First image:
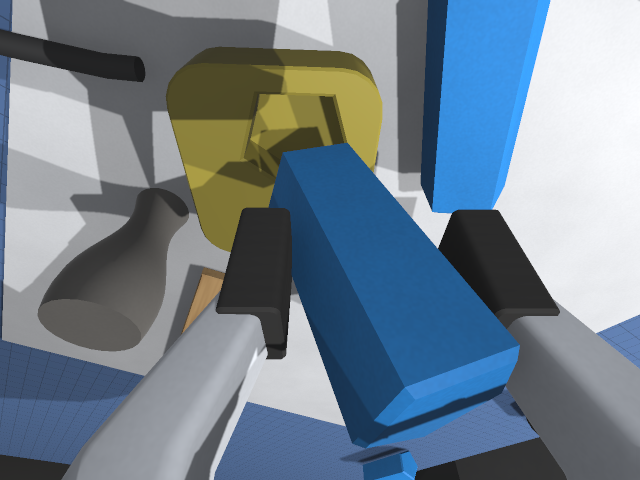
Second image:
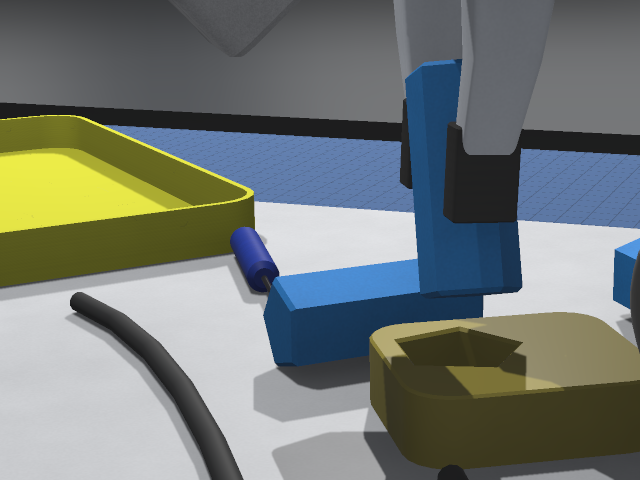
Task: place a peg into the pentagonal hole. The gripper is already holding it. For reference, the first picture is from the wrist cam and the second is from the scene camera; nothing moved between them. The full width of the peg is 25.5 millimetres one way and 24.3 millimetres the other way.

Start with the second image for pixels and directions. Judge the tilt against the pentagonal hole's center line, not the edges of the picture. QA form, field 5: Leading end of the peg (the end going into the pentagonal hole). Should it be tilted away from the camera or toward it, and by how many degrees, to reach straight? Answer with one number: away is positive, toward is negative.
18°

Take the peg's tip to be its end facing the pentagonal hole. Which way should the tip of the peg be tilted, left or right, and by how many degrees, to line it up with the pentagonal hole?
Left, 5 degrees

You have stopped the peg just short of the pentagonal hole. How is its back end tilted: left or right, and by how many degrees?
Left, 5°

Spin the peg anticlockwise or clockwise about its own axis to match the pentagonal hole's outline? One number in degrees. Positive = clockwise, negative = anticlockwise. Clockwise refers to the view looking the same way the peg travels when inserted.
1

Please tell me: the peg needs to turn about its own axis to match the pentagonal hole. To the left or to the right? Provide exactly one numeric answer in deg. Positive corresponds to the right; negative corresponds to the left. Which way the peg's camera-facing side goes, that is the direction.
-1

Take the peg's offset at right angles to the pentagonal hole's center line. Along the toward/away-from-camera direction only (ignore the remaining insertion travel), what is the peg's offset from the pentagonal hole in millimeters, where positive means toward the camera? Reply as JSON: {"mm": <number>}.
{"mm": -6.5}
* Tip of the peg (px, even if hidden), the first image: [314, 184]
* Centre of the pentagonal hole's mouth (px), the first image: [295, 145]
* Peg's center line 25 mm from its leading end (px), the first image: [352, 250]
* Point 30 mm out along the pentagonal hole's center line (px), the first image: [287, 212]
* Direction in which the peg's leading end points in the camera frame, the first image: [-0.32, -0.65, 0.68]
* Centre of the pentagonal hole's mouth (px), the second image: [457, 347]
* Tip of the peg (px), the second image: [471, 295]
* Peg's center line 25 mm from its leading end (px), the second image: [463, 194]
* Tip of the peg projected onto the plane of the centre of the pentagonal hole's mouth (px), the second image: [471, 339]
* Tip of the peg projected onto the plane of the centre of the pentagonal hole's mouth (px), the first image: [314, 162]
